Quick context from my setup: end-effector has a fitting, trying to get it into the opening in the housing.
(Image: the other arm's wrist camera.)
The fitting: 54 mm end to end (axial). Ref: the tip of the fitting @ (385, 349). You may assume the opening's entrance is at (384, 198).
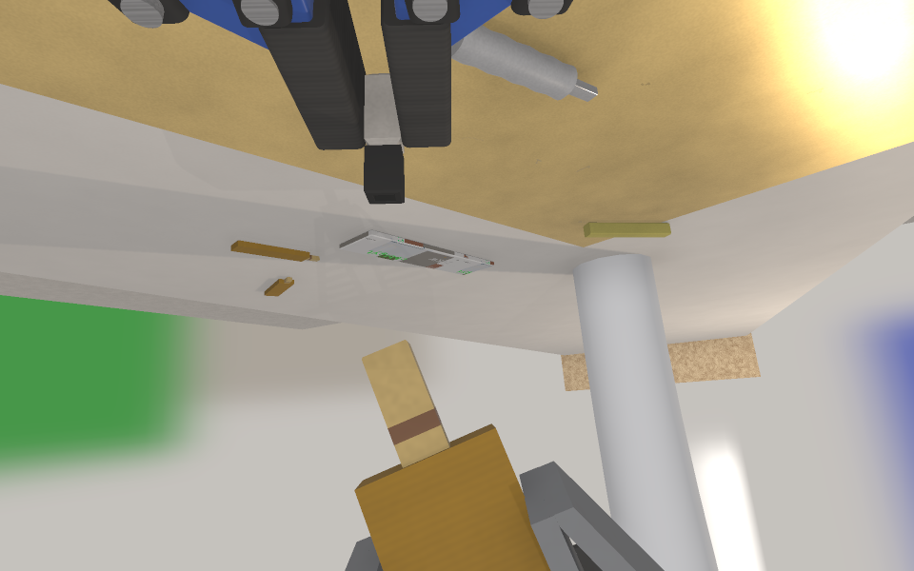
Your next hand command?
Tilt the fitting's rear end 20.8° left, pivoting on its tip. Shift the fitting 48.1 mm to the far side. Then push it straight in.
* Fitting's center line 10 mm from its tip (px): (431, 466)
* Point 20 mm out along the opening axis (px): (385, 296)
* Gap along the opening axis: 34.6 mm
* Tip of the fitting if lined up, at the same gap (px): (385, 374)
